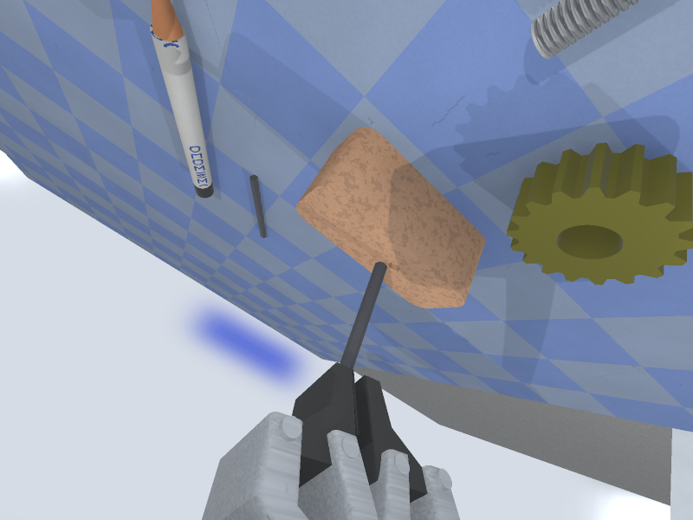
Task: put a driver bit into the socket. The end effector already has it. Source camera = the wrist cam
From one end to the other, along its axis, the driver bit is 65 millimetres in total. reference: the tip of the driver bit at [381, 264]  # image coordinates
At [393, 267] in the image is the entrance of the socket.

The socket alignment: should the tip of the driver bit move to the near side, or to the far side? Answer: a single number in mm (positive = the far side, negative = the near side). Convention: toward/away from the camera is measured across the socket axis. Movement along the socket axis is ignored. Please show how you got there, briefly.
Tip at [381, 264], socket at [393, 267]
Gap along the axis ≈ 2.1 mm
Pushed straight in, it lands at [383, 259]
Its miss has a component of 3.2 px to the near side
Scale that way ≈ 1.25 px/mm
Offset = 3.2 / 1.25 = 2.6 mm
Final answer: +2.6
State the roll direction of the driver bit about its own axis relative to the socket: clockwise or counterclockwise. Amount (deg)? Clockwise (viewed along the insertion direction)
Hard to tell from this view: somewhere between 20° clockwise and 17° counterclockwise. A closer look or another angle would help.
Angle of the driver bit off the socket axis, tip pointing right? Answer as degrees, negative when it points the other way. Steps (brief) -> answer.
Tip at [381, 264]
30 mm back along its center line: [354, 343]
If it were straight, that would be at [344, 339]
The difference has a component of 10.4 px right
At about 3.11 px/mm, that's 10.4 / 3.11 = 3.3 mm
Its rear end leans asin(3.3 / 30) = 6° that way, so its tip points left
Final answer: -6
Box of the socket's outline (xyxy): [387, 263, 399, 271]
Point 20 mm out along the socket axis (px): [371, 314]
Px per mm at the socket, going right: 2.7
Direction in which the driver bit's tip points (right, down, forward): [0.34, -0.86, 0.38]
